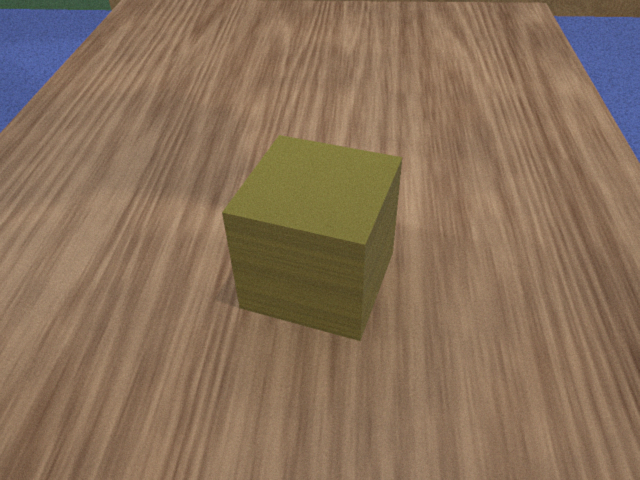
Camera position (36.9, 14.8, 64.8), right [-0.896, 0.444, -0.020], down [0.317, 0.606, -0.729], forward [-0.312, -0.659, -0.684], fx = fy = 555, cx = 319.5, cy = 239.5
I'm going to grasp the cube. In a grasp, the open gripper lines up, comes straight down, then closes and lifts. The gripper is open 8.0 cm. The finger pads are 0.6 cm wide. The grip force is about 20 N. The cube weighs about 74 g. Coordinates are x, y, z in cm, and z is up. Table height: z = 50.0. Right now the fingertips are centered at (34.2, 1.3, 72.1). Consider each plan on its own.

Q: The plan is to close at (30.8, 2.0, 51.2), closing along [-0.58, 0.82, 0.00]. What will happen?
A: It's held firmly, and lifts cleanly.

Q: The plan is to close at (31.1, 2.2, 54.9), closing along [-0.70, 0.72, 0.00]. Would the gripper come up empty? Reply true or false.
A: true

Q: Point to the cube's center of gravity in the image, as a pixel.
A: (318, 235)

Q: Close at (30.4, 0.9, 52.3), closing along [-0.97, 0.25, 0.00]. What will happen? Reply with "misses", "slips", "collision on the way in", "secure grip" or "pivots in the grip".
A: slips

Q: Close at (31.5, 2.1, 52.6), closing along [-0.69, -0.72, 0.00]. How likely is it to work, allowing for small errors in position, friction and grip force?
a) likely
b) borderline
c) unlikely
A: a

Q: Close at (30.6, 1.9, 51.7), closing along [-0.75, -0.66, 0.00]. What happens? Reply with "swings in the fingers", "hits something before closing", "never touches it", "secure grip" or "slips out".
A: secure grip

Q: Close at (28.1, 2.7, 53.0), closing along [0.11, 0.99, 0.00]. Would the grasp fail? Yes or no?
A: Yes

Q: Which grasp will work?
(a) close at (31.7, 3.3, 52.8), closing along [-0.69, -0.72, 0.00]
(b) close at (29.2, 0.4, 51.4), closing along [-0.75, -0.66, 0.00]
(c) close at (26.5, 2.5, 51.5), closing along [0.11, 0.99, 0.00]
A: (a)

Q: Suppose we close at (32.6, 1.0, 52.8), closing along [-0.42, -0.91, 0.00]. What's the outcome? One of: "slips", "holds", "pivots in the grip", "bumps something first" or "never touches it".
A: slips
